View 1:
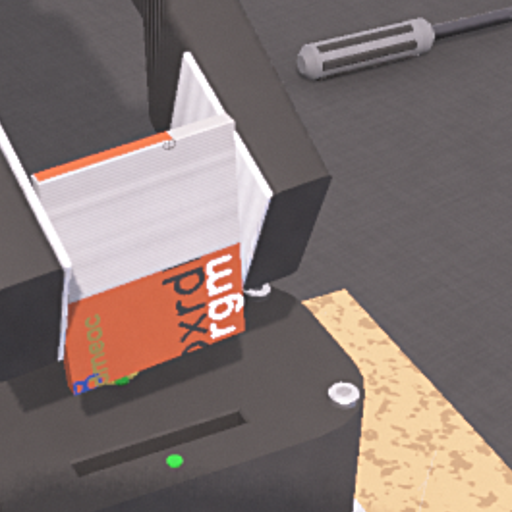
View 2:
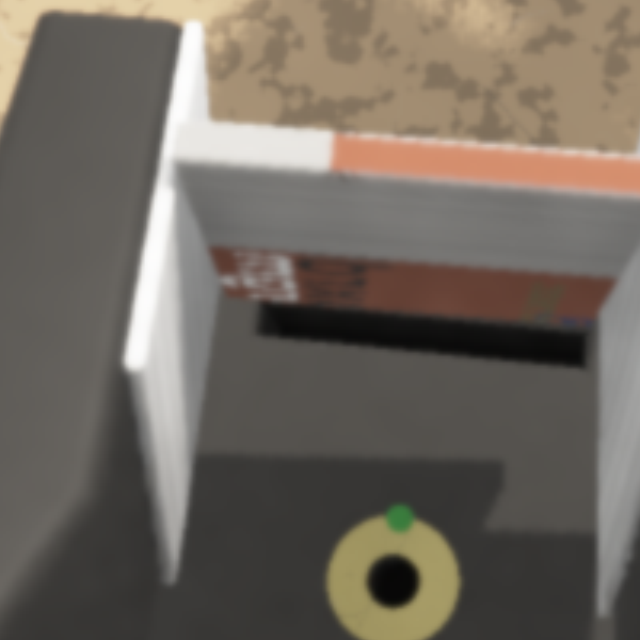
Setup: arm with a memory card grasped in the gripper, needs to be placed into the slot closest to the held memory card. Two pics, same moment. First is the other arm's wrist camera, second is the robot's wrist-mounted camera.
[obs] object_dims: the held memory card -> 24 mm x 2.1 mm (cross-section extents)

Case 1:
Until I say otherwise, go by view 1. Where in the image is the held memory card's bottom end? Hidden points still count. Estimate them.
(158, 358)
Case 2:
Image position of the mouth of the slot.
(160, 441)
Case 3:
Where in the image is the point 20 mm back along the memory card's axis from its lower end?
(144, 233)
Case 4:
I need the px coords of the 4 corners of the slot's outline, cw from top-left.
(71, 462), (238, 409), (247, 421), (79, 475)
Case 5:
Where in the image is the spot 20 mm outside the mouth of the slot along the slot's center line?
(157, 324)
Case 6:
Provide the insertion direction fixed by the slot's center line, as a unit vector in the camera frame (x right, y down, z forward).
[-0.01, 0.75, 0.66]
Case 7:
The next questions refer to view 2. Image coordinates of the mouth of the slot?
(420, 333)
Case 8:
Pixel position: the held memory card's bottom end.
(410, 296)
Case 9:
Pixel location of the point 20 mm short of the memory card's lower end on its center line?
(416, 220)
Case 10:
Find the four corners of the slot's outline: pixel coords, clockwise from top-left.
(259, 299), (588, 332), (585, 368), (254, 335)
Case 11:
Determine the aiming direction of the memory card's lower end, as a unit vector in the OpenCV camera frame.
[-0.01, 0.16, 0.99]
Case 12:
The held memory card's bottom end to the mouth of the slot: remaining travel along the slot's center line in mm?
14.4 mm
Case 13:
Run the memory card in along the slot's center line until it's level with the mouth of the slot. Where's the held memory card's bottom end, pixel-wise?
(420, 335)
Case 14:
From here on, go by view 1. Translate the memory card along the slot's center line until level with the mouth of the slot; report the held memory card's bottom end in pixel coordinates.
(160, 440)
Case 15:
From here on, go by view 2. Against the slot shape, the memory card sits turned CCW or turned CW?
CCW
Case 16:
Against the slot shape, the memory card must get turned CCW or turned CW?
CW
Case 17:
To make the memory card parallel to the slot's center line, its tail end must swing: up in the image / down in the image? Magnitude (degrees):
1° down
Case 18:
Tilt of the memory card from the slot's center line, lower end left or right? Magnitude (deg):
4° left
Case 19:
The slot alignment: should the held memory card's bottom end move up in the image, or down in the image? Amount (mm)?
0.1 mm up
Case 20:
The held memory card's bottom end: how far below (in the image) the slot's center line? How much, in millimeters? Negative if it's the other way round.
0.1
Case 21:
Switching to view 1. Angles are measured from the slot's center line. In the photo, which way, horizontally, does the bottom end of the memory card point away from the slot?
Right
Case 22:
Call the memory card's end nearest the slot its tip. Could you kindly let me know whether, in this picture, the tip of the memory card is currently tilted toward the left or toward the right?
The tip is tilted toward the right.
